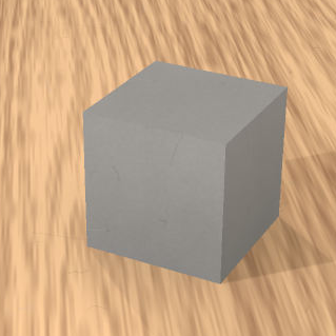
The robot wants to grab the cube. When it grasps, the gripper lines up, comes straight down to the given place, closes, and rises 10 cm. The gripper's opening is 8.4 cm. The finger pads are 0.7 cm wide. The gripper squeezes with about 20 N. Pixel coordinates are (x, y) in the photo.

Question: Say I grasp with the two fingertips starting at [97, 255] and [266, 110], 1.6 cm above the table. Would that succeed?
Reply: Yes.
